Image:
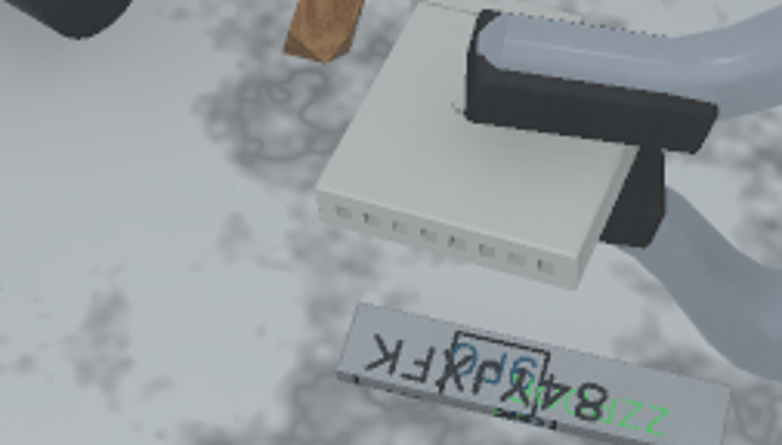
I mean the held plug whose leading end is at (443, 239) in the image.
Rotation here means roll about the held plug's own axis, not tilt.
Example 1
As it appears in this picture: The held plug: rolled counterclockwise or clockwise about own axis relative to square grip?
Counterclockwise
